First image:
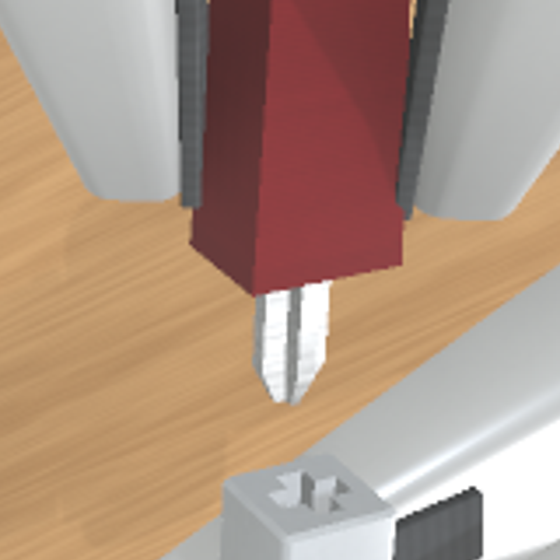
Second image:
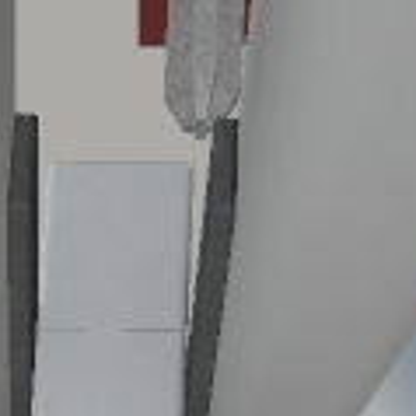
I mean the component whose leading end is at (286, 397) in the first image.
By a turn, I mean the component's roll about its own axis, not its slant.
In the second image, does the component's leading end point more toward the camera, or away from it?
toward
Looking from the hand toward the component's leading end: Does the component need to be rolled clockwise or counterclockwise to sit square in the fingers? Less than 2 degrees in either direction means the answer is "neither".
clockwise
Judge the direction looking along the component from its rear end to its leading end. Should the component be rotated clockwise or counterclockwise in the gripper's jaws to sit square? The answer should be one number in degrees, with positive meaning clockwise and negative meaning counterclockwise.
+31
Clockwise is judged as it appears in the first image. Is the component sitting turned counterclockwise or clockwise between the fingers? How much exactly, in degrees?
31 degrees counterclockwise
